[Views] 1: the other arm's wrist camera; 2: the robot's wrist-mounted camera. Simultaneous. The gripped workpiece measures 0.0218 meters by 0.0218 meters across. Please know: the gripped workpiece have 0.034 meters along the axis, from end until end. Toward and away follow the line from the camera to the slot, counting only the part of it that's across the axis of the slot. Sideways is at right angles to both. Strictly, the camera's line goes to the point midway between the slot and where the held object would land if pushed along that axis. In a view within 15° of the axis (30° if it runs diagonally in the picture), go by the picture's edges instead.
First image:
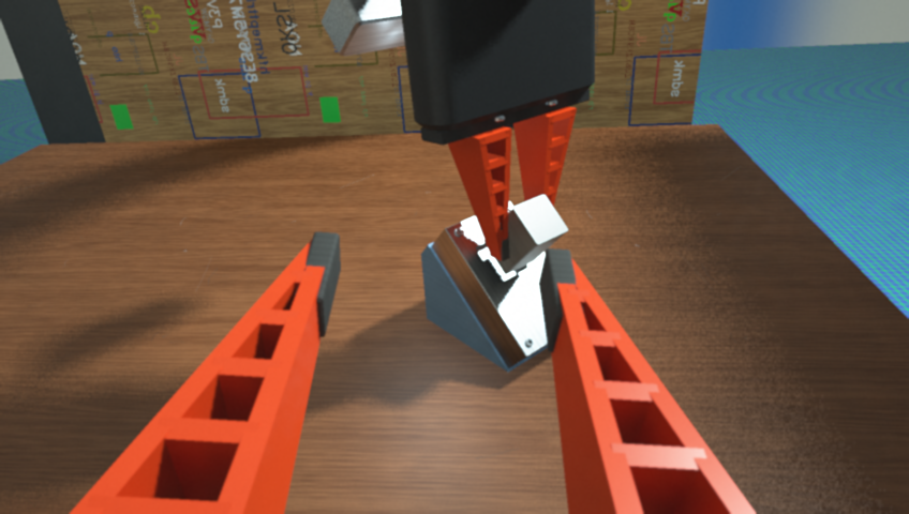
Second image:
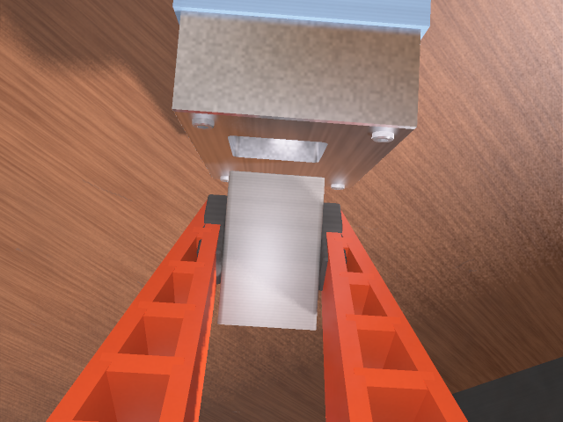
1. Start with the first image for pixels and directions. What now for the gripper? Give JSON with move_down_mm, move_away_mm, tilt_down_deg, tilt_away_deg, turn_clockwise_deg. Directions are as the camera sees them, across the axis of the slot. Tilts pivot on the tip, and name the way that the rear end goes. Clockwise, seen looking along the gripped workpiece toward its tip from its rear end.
{"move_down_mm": 0.1, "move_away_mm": -0.3, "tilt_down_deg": 0, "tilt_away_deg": 0, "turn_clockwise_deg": -1}
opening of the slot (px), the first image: (502, 257)
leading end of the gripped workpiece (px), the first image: (509, 250)
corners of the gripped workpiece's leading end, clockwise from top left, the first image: (482, 240), (512, 227), (534, 260), (505, 275)
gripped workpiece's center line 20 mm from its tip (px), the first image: (527, 232)
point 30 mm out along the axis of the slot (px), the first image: (529, 231)
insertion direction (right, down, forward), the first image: [-0.38, 0.44, 0.81]
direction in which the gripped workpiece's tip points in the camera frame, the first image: [-0.38, 0.44, 0.81]
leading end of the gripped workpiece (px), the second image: (275, 181)
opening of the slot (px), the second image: (276, 150)
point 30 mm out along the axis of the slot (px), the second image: (268, 271)
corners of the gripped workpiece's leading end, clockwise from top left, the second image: (229, 170), (325, 177), (314, 191), (233, 185)
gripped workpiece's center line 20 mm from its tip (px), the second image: (270, 263)
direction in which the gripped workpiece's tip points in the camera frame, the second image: [0.07, -0.99, 0.11]
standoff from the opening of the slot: 8 mm
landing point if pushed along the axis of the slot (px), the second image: (277, 150)
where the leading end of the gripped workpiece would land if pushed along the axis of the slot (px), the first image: (502, 257)
